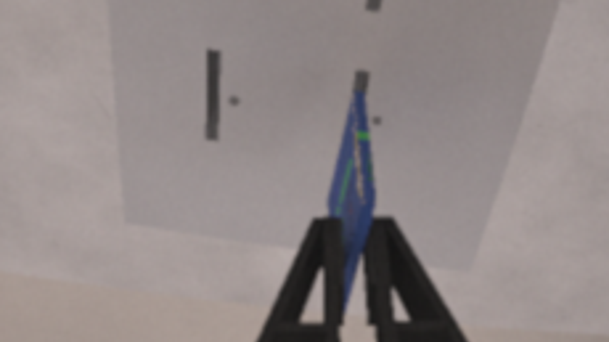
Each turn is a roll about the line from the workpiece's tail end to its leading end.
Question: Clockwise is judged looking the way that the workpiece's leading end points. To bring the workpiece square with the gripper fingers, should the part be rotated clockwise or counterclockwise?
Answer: counterclockwise
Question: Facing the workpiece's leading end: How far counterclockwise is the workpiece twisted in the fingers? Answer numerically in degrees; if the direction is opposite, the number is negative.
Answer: 10.0
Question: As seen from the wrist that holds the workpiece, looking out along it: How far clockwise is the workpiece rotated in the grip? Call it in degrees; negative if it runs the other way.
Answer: 10.0
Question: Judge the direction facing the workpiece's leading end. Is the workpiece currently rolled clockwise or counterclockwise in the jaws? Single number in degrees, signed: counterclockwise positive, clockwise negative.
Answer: 10.0
